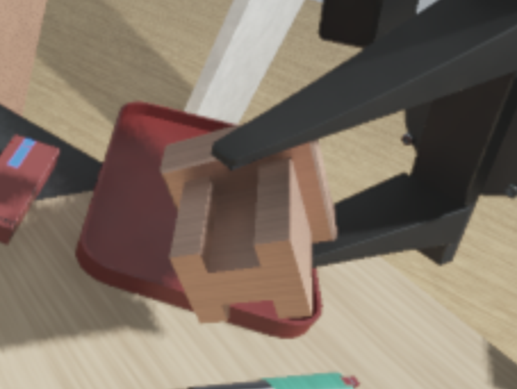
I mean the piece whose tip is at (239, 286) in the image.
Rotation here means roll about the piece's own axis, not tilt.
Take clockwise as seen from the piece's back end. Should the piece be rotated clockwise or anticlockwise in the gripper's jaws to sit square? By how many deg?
15° anticlockwise
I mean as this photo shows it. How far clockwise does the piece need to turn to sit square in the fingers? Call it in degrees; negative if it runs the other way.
15
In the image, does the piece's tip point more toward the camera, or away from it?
toward
